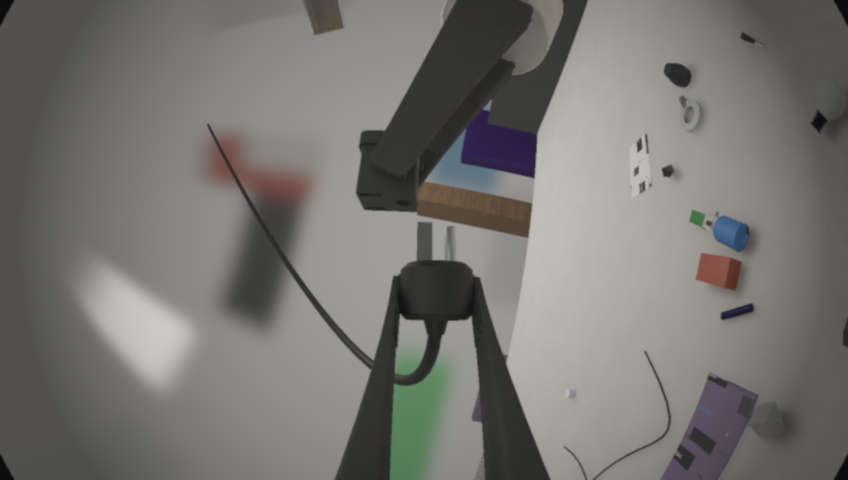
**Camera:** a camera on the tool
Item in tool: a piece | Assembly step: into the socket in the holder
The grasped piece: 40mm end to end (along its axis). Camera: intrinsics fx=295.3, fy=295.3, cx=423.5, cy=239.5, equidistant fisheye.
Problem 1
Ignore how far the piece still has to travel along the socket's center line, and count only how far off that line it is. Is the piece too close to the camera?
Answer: No.
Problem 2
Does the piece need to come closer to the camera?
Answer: Yes.
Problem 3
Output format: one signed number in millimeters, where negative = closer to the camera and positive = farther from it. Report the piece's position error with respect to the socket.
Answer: 24.2
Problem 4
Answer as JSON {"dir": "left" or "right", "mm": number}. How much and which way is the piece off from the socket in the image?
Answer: {"dir": "right", "mm": 19.6}
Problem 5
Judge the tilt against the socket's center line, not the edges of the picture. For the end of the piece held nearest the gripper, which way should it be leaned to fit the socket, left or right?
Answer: left
